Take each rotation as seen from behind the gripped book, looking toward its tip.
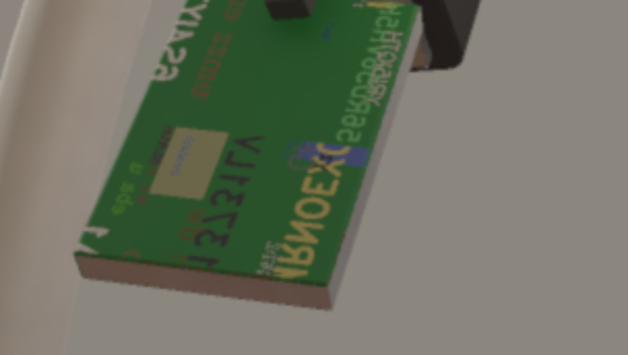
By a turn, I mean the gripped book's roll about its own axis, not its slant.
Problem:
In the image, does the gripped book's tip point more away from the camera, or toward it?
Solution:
toward
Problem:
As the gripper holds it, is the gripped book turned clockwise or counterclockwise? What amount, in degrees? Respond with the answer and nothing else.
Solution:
13° counterclockwise
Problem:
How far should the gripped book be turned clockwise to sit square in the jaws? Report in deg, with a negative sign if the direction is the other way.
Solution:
+13
